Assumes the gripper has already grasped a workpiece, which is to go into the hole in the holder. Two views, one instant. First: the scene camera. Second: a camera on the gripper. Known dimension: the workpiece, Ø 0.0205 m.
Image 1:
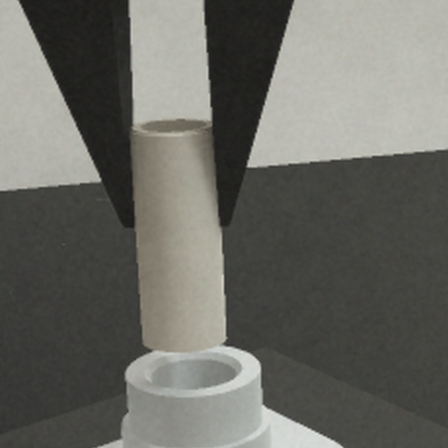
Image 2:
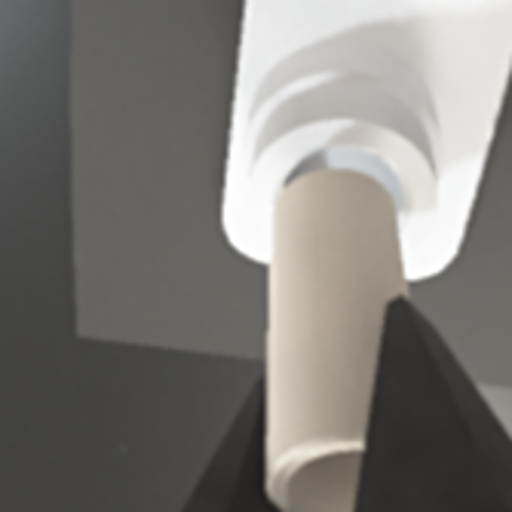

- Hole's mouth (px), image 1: (193, 369)
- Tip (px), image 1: (184, 339)
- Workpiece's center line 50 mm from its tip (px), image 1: (173, 137)
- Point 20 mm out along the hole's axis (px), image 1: (188, 294)
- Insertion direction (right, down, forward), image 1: [0.03, 0.92, 0.39]
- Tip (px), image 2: (334, 219)
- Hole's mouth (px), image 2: (342, 204)
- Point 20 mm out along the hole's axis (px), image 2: (341, 276)
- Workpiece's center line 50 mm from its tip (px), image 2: (349, 469)
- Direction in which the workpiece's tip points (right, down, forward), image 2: [-0.04, -0.69, 0.72]
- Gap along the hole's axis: 9.6 mm
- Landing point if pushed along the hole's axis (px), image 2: (334, 187)
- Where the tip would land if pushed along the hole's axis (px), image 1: (186, 375)
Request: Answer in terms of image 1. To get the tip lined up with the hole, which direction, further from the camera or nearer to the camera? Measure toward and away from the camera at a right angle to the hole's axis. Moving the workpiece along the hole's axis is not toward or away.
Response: Further
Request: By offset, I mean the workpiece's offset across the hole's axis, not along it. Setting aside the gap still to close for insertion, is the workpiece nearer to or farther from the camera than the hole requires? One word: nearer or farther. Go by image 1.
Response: nearer
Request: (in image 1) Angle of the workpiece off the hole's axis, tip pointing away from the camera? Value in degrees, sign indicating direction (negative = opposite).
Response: -4
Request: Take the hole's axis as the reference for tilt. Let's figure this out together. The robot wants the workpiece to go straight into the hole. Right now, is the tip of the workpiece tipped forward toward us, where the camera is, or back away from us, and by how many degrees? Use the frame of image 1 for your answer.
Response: Forward toward us, 4 degrees.
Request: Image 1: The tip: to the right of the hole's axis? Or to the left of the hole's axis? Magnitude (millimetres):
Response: Left, 1.7 mm
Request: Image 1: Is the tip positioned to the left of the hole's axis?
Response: Yes
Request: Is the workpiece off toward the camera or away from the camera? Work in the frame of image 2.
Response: toward the camera
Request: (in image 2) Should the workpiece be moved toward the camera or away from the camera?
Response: away from the camera
